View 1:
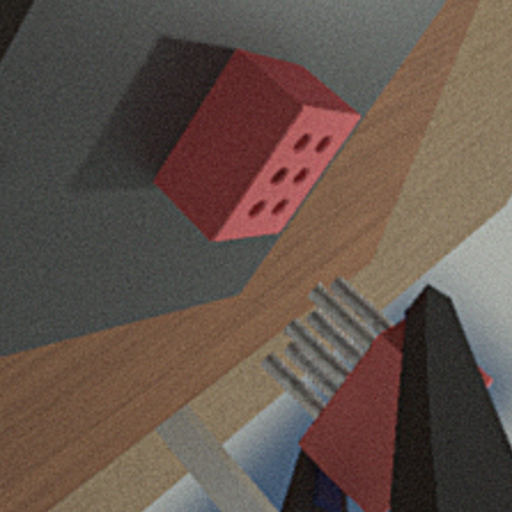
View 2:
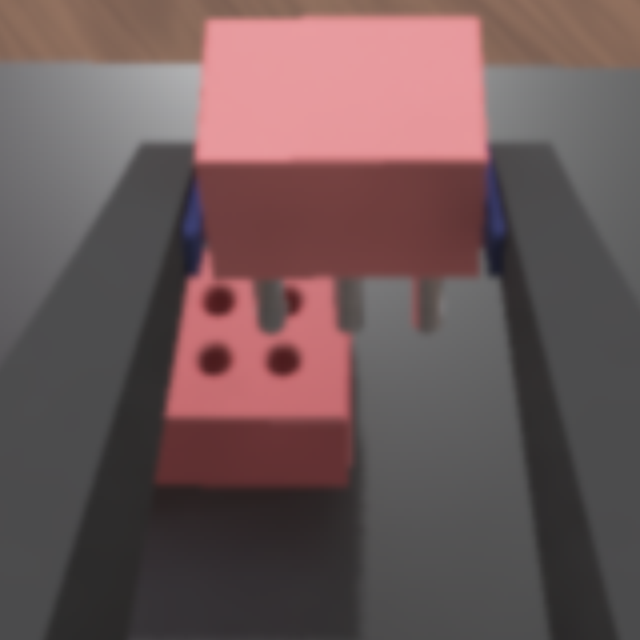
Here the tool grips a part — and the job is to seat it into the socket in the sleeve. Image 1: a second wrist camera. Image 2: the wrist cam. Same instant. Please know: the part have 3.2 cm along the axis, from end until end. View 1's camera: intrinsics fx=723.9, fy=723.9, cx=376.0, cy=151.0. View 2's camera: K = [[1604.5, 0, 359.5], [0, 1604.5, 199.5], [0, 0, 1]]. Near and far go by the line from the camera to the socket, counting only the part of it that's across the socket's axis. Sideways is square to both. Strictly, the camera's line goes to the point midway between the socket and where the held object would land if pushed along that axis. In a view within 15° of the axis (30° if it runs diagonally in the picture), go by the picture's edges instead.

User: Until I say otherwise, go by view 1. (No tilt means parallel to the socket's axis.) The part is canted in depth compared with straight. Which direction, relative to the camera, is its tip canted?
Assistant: Toward the camera
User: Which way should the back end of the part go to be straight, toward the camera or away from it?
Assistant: Toward the camera, by 2°.
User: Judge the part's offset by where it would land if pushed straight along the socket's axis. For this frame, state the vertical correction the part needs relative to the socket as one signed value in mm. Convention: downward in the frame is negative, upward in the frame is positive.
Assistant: +17.5 mm
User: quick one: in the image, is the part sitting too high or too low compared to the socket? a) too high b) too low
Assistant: b
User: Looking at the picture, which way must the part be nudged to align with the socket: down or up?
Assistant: Up
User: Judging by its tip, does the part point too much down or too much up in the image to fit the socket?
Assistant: down
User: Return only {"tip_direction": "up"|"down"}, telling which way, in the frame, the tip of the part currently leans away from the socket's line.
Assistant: {"tip_direction": "down"}
